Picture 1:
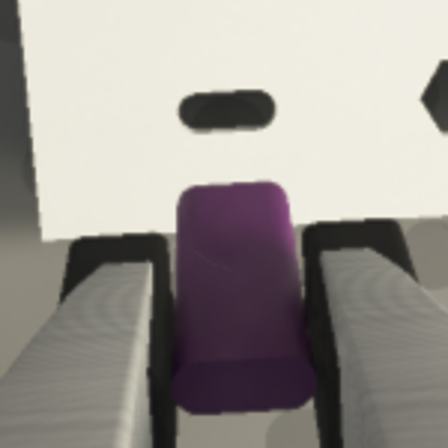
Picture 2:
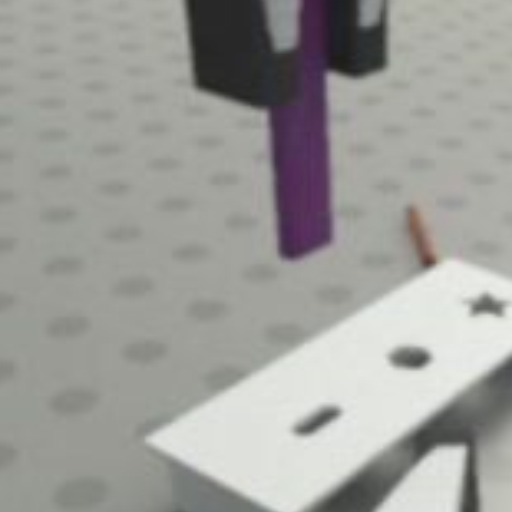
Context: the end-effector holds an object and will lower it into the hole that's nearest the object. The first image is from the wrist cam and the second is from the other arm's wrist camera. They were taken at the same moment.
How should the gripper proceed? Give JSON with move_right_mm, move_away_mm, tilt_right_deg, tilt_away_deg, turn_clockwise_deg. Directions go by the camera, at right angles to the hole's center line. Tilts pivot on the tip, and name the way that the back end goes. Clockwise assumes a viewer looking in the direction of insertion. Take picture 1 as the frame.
{"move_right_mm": 0.0, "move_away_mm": 0.3, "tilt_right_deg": 0, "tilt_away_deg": 0, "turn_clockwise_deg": 0}
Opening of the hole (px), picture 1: (226, 111)
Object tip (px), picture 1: (232, 204)
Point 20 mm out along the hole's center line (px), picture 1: (229, 155)
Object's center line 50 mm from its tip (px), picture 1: (244, 384)
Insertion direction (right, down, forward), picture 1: [-0.01, -0.33, 0.94]
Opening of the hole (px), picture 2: (317, 420)
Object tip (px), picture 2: (306, 247)
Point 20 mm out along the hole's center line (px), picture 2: (312, 338)
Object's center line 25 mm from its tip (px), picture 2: (298, 115)
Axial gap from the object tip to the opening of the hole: 3.97 cm
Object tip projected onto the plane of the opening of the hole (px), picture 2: (315, 419)
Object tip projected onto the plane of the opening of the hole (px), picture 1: (226, 109)
